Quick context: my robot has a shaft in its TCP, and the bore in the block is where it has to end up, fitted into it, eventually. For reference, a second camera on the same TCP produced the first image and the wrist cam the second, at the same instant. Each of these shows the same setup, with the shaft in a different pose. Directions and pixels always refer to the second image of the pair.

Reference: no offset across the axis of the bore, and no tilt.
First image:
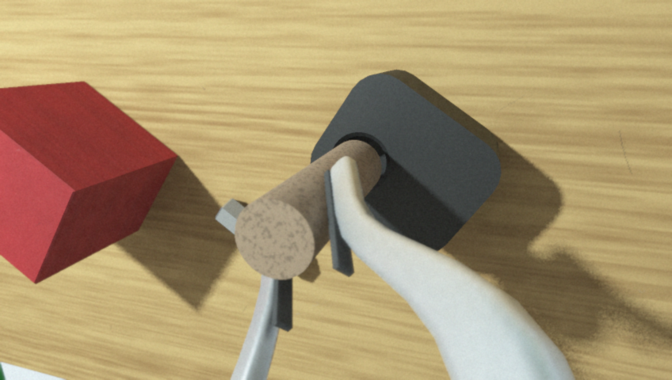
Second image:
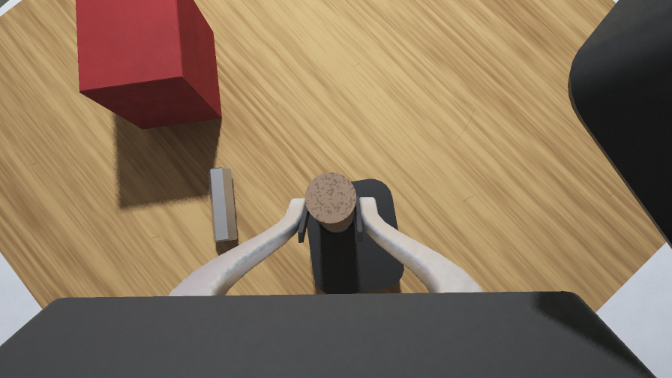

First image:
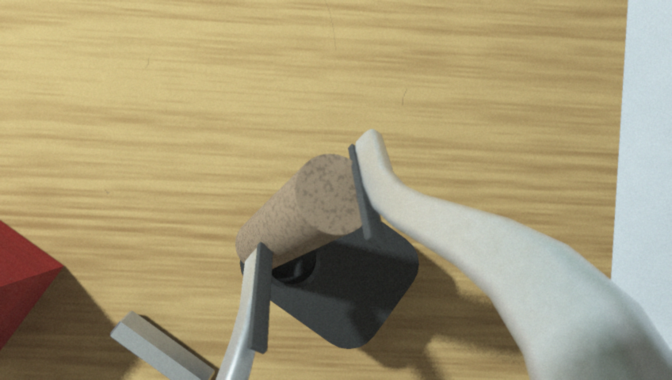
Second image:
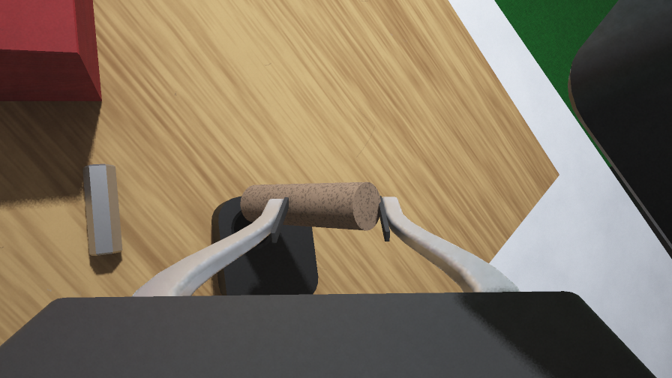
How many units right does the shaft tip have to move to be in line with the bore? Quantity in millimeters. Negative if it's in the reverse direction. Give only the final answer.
1
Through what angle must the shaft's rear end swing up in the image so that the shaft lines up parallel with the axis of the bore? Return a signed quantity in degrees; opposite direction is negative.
3
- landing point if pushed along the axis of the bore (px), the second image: (251, 205)

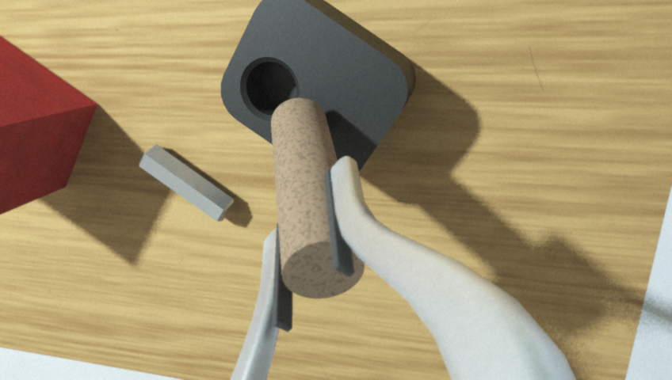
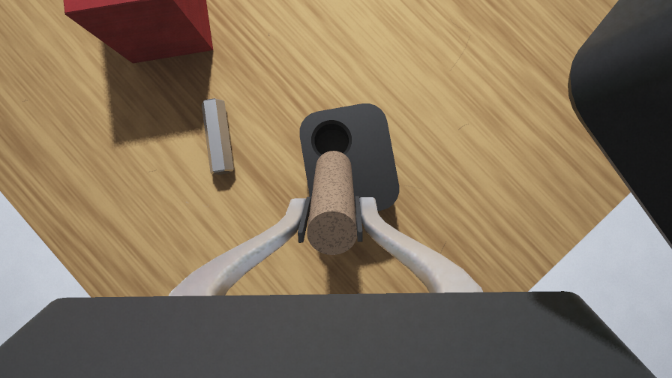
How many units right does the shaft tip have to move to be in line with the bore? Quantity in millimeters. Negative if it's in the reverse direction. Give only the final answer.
-1
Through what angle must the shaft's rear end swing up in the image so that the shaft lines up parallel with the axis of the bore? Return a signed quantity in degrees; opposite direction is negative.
28
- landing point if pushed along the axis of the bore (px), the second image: (334, 169)
